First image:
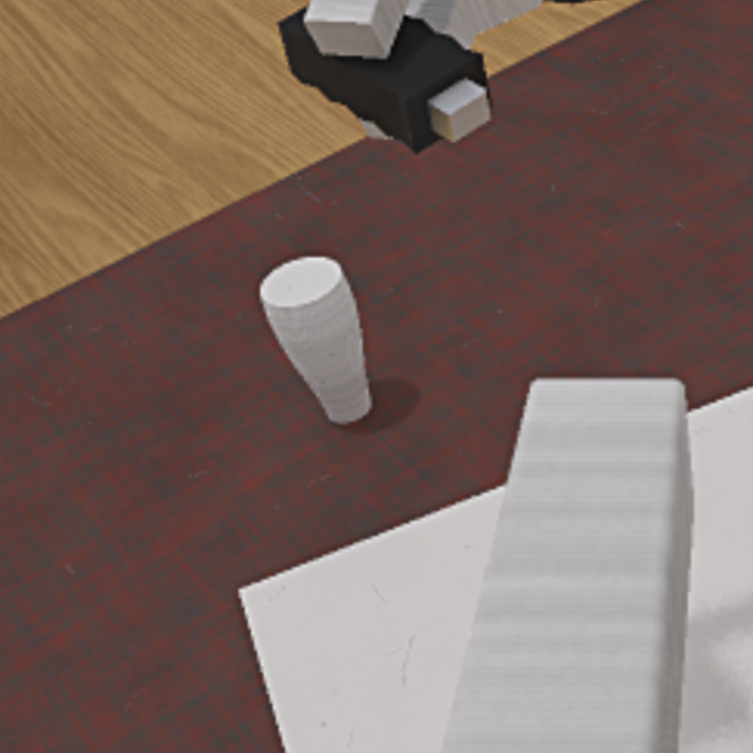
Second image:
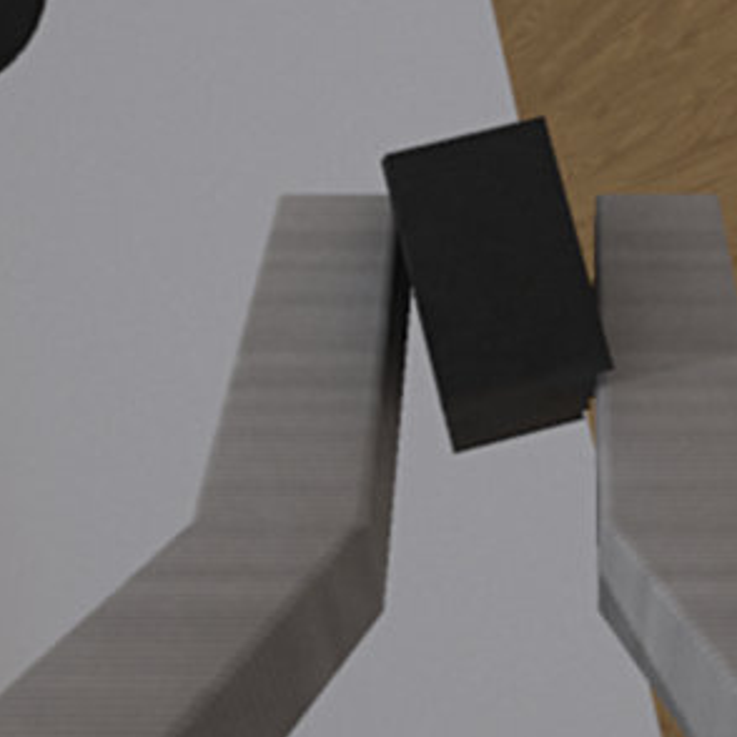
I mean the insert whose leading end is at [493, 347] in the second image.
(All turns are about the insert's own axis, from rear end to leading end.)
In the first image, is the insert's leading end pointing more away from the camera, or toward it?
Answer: toward
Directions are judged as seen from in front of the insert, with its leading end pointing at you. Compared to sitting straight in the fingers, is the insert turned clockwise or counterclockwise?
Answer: clockwise
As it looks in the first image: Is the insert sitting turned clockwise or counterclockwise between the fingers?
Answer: clockwise
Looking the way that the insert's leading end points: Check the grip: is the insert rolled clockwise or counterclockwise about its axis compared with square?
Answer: counterclockwise
